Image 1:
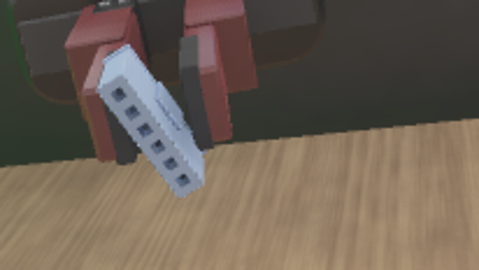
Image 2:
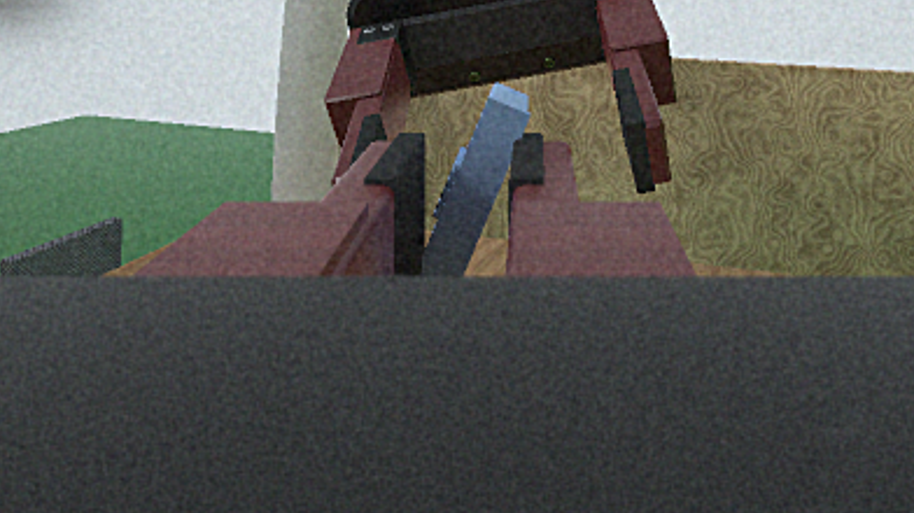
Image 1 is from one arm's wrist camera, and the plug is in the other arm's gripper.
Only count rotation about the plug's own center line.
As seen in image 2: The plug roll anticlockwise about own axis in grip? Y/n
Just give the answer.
no

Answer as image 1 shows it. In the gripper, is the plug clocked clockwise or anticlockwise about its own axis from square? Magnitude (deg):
anticlockwise, 23 degrees

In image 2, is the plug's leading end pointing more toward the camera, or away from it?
away

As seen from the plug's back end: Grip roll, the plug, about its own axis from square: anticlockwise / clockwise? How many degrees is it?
clockwise, 23 degrees
